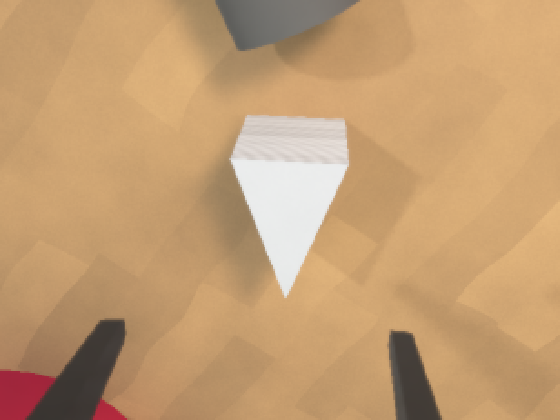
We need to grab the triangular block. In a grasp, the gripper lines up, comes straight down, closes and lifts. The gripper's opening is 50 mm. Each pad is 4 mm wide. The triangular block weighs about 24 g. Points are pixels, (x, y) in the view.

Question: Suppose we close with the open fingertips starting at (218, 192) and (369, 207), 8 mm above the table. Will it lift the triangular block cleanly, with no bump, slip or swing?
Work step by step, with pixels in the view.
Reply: Way in: clear.
The fingers overlap it by 29 mm from their tips.
Width at the pads: 16 mm
Once gripped, the pads press on it about 20° from head-on.
Weight: about 24 g
Center of mass: (291, 182), 11 mm horizontally from the middle of where it's gripped
The pads can hold that.
Answer: Yes.
